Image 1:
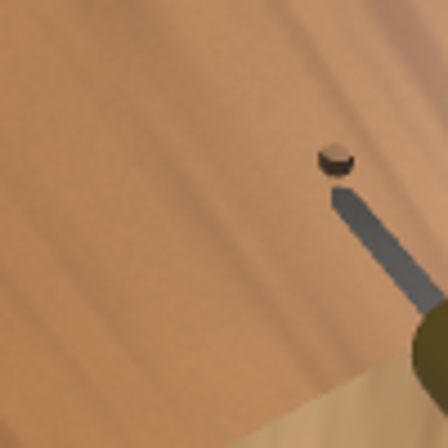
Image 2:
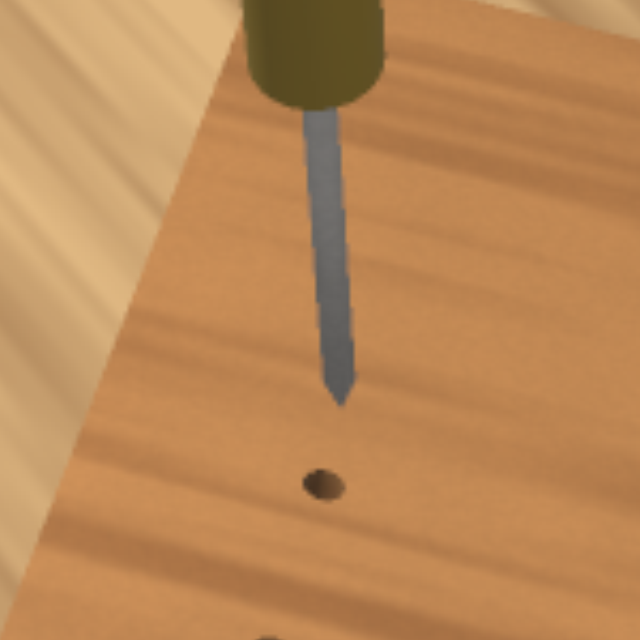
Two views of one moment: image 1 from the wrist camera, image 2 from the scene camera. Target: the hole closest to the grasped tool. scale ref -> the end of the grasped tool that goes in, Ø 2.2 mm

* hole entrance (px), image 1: (335, 161)
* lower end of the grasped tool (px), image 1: (334, 188)
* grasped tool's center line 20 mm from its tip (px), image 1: (401, 267)
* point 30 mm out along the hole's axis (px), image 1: (320, 283)
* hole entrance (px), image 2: (323, 485)
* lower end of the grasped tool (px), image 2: (341, 405)
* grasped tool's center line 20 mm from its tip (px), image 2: (328, 229)
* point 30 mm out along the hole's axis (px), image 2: (389, 159)
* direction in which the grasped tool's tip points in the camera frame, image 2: [0.15, 0.64, 0.75]
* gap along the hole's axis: 8 mm
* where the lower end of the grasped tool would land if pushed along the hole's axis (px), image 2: (324, 488)
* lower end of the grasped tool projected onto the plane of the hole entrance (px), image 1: (337, 158)
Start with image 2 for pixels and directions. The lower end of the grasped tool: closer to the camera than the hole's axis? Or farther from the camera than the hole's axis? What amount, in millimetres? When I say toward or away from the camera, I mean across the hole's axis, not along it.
0 mm
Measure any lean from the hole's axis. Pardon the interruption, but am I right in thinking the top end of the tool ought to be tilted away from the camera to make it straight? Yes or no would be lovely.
Yes
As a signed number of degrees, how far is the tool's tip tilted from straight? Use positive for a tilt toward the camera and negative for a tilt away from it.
-13.4°
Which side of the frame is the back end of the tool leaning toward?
Left
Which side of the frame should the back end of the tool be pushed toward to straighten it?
Right
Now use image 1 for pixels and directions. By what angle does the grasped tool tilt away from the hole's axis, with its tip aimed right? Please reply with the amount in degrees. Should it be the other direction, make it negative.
-15.6
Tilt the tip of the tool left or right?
Right
